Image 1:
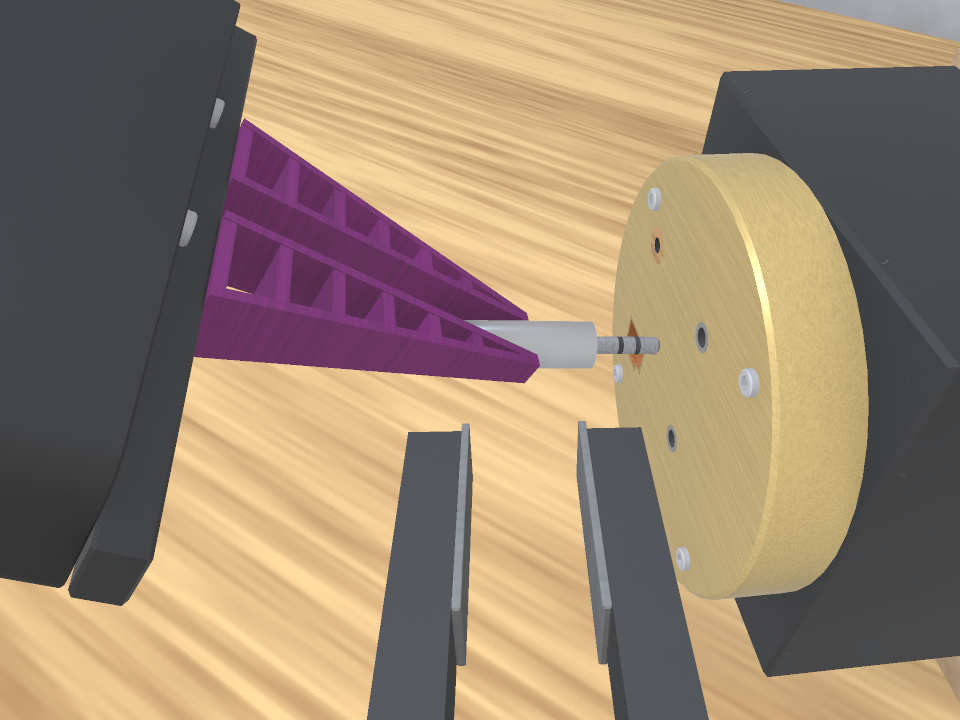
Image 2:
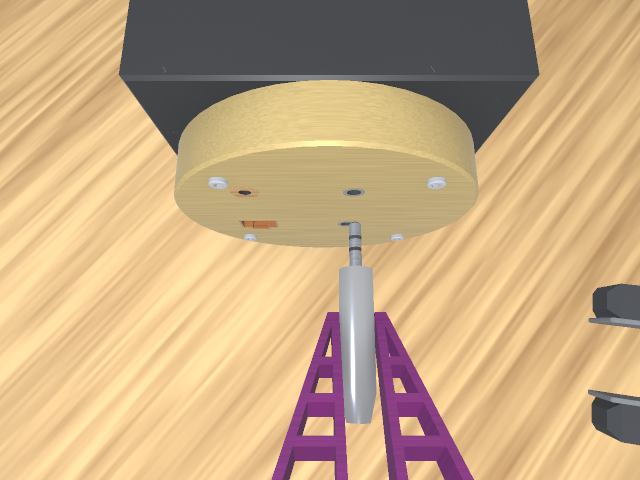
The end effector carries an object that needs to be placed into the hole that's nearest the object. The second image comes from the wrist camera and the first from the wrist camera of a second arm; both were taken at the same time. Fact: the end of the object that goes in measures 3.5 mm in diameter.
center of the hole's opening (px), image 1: (701, 337)
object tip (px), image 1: (657, 345)
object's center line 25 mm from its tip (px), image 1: (536, 344)
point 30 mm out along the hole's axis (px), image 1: (555, 346)
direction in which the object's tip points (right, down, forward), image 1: [0.99, 0.00, 0.15]
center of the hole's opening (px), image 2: (353, 192)
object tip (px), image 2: (354, 223)
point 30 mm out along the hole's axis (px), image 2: (356, 295)
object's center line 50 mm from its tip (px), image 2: (358, 410)
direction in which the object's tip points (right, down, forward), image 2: [0.02, -0.94, 0.33]
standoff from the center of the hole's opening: 9.0 mm
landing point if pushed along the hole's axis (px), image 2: (354, 194)
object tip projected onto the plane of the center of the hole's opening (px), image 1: (700, 342)

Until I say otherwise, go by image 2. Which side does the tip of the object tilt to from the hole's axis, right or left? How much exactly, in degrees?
0°

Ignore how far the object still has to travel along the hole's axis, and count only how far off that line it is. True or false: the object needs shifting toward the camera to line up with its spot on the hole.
True

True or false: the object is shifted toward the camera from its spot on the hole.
False

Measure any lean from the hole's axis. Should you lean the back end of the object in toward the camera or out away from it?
away

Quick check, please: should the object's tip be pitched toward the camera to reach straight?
Yes

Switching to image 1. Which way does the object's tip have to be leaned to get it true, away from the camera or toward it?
Toward

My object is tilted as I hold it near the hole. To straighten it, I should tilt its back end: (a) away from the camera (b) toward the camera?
a
